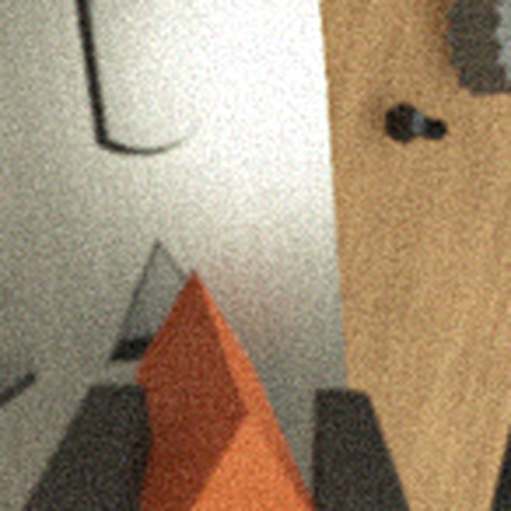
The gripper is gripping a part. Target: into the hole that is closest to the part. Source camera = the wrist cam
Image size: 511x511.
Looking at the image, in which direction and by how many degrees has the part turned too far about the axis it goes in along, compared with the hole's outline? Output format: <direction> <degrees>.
clockwise 6.6
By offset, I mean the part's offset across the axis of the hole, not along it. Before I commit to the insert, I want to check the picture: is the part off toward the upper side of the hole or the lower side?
It's off toward the lower side in the picture.
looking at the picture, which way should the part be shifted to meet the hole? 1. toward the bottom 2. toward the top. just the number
2
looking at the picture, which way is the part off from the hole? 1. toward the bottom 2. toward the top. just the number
1
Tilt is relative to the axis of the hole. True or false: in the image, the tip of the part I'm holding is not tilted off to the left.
False
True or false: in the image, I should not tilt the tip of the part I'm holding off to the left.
True
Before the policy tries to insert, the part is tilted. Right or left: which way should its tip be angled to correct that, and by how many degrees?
Right, 5.4 degrees
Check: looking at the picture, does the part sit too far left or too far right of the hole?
Too far right
